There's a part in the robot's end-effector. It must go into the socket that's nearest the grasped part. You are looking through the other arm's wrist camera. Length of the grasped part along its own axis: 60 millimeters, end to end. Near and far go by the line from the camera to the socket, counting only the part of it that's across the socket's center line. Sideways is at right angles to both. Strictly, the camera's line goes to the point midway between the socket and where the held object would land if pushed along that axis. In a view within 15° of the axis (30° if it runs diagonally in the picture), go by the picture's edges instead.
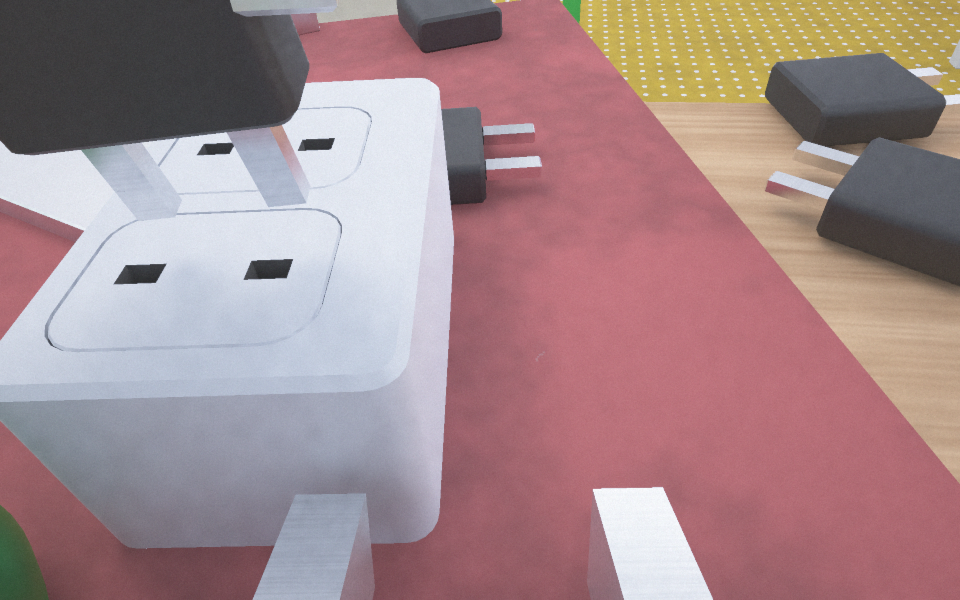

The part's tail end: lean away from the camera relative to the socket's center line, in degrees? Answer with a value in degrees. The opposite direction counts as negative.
-6

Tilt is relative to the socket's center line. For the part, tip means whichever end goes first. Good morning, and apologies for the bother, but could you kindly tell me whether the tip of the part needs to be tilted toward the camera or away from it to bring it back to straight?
Toward

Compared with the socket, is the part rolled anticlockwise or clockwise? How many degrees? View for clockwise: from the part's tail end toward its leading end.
0°

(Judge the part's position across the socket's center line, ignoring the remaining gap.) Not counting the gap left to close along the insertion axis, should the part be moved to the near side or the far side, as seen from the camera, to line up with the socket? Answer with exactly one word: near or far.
near

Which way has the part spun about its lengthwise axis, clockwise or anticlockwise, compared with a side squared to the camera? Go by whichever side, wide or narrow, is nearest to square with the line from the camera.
clockwise

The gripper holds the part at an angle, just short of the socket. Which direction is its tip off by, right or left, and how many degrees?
Right, 9 degrees

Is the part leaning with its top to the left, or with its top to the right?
Top to the left

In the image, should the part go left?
Yes
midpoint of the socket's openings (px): x=204, y=271
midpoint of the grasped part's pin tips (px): x=225, y=205
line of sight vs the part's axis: 54°
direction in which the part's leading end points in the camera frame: [0.13, 0.60, 0.79]
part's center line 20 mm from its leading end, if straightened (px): x=178, y=87
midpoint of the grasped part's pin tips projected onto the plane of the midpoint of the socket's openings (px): x=244, y=252
